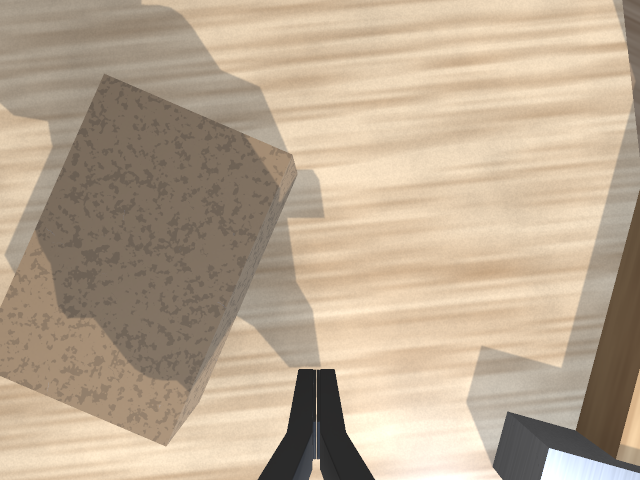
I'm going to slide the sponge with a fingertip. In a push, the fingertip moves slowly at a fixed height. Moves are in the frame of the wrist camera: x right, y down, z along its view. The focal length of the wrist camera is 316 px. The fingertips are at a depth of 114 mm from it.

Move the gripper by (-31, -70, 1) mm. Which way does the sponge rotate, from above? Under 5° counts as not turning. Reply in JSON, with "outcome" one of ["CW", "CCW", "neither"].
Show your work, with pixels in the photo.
The push goes from (316, 387) to (231, 193).
In the photo, it goes mostly up.
The center of mass is at (157, 257).
The push's line passes right of the center of mass.
Pushing up, right of the center of mass, turns it counterclockwise.
Answer: {"outcome": "CCW"}

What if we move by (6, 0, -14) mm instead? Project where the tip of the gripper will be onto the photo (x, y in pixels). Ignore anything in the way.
(335, 407)

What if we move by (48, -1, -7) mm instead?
(458, 395)

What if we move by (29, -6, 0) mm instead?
(397, 371)

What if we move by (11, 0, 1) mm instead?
(347, 386)

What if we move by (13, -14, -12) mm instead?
(357, 360)
